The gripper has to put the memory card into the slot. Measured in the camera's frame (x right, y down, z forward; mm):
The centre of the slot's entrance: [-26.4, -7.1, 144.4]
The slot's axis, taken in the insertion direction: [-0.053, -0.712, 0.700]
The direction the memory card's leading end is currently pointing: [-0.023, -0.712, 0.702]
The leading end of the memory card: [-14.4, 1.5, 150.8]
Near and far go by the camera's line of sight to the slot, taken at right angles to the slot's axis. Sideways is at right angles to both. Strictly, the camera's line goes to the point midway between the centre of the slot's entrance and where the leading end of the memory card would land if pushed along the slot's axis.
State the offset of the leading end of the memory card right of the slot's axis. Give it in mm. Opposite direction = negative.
13

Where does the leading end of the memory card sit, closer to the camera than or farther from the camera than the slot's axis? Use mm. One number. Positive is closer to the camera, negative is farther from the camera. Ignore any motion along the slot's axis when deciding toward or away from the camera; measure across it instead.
-9

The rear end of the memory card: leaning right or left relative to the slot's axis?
left
